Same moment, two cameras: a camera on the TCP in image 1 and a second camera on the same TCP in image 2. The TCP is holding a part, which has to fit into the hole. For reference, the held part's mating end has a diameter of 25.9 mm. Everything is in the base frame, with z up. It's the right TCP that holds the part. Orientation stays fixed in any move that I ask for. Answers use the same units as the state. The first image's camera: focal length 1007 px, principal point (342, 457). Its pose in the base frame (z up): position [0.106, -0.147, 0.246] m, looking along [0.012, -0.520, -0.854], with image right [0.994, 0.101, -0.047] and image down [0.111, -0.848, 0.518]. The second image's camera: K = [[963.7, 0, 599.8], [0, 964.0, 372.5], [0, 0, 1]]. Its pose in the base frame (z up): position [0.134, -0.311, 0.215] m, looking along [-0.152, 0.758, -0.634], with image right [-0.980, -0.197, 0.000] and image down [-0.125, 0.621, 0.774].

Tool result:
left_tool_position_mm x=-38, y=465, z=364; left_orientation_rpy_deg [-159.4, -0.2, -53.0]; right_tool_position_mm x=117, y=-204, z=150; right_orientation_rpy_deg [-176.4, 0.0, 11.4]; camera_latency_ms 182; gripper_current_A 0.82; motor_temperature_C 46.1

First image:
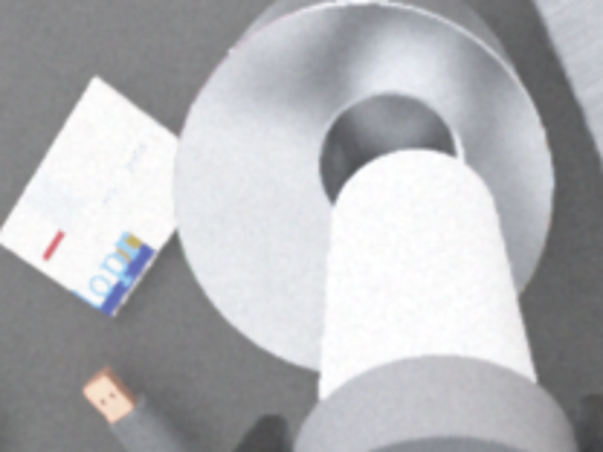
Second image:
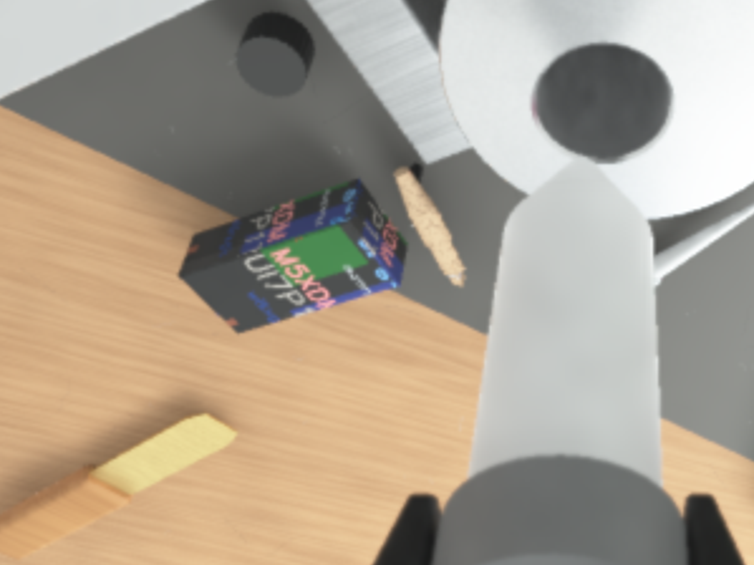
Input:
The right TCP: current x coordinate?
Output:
117
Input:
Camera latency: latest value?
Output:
182 ms
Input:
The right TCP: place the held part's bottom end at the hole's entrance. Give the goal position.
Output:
x=114, y=-208, z=134
